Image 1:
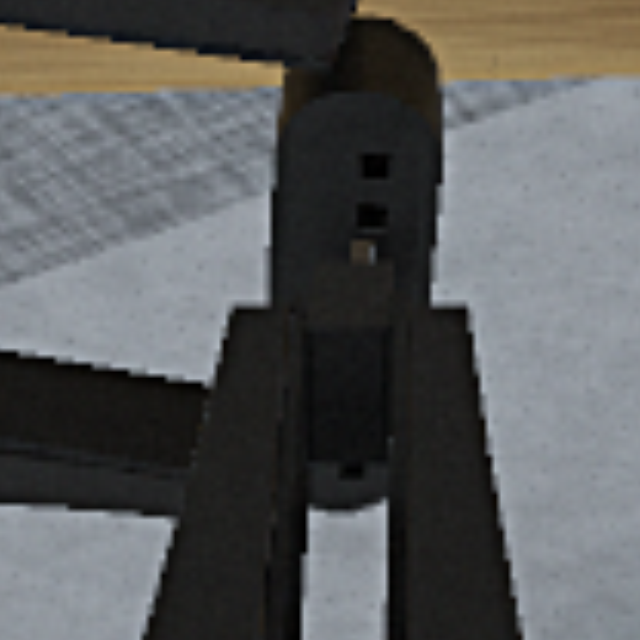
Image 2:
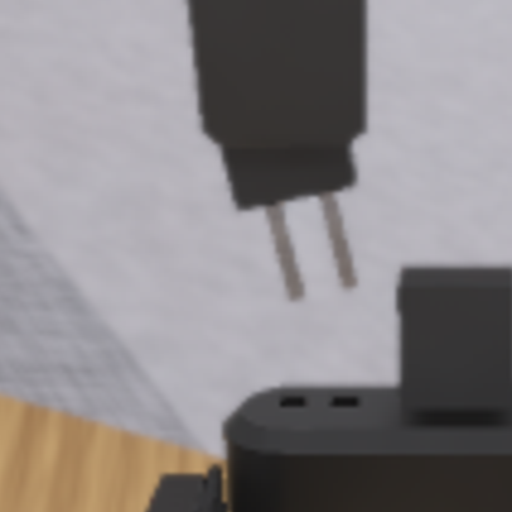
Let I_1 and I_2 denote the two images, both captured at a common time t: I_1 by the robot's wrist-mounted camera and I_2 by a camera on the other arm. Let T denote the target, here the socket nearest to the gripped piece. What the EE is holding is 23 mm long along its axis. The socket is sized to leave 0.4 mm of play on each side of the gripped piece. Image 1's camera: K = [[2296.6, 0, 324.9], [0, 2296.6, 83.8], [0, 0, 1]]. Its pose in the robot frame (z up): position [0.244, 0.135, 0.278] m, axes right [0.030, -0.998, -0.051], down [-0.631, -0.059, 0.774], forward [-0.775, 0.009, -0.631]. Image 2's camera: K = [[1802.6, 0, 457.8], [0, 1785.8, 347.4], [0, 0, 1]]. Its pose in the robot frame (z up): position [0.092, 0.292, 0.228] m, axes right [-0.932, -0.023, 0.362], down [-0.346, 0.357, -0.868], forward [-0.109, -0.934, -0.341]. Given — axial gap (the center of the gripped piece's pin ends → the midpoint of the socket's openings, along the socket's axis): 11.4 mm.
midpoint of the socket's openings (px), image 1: x=374, y=193
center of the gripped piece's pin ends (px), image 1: x=362, y=276
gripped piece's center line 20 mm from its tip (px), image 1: x=350, y=379
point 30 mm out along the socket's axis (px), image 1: x=367, y=402
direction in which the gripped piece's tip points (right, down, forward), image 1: [0.06, -0.30, 0.95]
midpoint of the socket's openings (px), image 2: x=318, y=399
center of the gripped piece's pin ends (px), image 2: x=324, y=291
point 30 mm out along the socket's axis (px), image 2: x=305, y=96
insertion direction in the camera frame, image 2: [0.01, 0.93, 0.36]
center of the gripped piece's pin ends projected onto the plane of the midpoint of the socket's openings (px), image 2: x=328, y=402
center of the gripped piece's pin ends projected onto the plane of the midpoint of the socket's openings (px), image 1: x=365, y=203

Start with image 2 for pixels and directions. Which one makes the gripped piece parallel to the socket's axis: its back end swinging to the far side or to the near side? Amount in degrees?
far side, 0.8 degrees

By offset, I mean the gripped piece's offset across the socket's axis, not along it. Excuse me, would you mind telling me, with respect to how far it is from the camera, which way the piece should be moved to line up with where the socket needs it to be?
Farther from the camera

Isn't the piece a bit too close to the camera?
Yes

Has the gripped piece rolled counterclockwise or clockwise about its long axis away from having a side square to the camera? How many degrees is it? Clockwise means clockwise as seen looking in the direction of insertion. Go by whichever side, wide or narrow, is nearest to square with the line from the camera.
Hard to tell from this view: somewhere between 19.0 degrees clockwise and 13.0 degrees counterclockwise. A closer look or another angle would help.

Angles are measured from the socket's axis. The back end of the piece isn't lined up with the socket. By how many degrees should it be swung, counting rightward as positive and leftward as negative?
+11.2°
